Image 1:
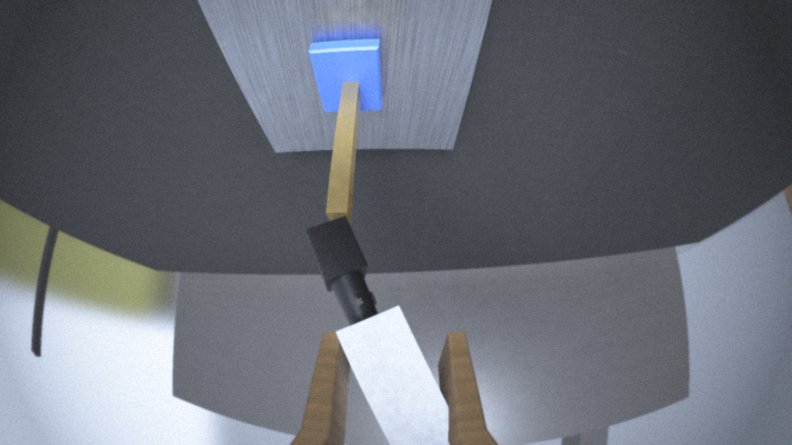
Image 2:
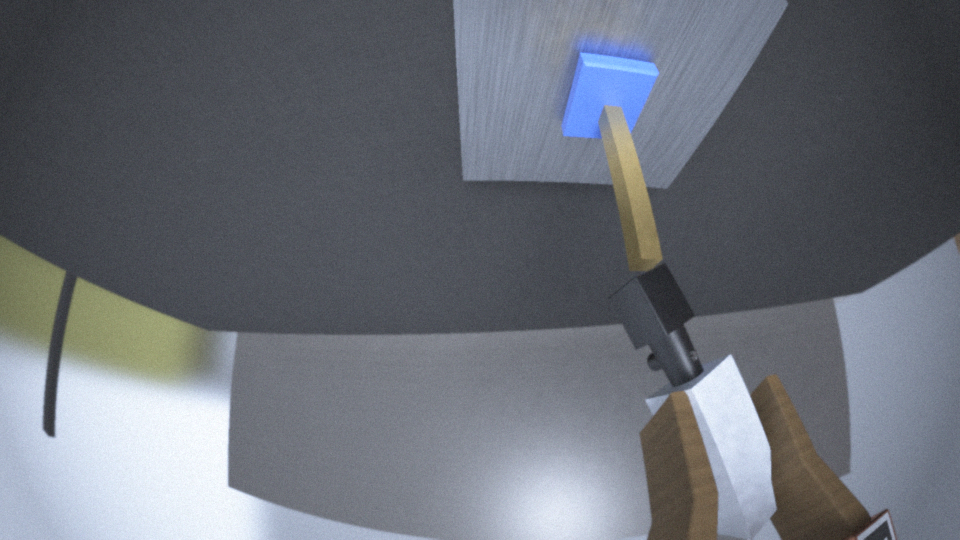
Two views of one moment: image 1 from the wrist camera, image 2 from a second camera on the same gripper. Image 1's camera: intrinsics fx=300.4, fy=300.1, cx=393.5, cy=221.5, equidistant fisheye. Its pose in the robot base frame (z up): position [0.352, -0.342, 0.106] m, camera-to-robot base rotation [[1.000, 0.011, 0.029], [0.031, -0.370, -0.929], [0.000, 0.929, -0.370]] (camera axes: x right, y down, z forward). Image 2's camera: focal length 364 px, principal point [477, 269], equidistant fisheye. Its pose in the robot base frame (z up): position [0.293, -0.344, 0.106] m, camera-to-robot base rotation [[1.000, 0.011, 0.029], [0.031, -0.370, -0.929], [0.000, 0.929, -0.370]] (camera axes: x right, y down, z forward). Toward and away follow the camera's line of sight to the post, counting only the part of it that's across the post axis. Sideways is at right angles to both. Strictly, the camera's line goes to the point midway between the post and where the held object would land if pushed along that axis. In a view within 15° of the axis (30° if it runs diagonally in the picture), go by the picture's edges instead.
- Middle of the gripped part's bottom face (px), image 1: [327, 231]
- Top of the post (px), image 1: [338, 218]
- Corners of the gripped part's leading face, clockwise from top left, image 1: [305, 228], [346, 214], [345, 233], [310, 246]
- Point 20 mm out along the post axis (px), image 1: [334, 285]
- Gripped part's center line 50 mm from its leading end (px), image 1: [399, 394]
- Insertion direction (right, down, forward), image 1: [0.00, -0.93, 0.37]
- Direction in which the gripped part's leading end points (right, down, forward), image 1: [-0.42, -0.85, 0.33]
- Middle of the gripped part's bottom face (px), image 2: [635, 280]
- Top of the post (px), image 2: [645, 265]
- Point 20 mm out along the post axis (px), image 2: [656, 341]
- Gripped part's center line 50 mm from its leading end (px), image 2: [719, 448]
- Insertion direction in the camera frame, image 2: [0.00, -0.93, 0.37]
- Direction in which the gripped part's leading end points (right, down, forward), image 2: [-0.42, -0.85, 0.33]
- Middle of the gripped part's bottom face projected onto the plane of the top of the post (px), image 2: [633, 265]
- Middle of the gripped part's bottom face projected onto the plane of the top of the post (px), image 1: [328, 218]
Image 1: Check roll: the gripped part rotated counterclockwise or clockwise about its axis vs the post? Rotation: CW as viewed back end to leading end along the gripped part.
Clockwise
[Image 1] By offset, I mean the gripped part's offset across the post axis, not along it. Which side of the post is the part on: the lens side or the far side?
the far side
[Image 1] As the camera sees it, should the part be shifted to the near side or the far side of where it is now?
the near side
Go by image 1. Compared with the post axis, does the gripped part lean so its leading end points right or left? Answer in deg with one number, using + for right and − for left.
-24.2
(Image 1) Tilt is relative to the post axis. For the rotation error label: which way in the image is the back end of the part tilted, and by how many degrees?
Right, 24.2°
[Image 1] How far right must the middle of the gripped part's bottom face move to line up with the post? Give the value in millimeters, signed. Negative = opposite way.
3.2
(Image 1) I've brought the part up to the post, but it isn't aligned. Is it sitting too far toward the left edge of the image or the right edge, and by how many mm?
The left edge, 3.2 mm
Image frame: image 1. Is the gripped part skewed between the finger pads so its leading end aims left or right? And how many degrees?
Left, 24.7°
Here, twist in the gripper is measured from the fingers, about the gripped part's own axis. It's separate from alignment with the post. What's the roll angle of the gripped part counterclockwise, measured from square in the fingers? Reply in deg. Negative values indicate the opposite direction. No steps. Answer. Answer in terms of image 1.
-9.6
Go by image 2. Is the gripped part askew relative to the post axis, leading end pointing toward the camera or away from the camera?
Toward
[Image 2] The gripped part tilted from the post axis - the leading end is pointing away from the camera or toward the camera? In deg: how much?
Toward, 12.5°
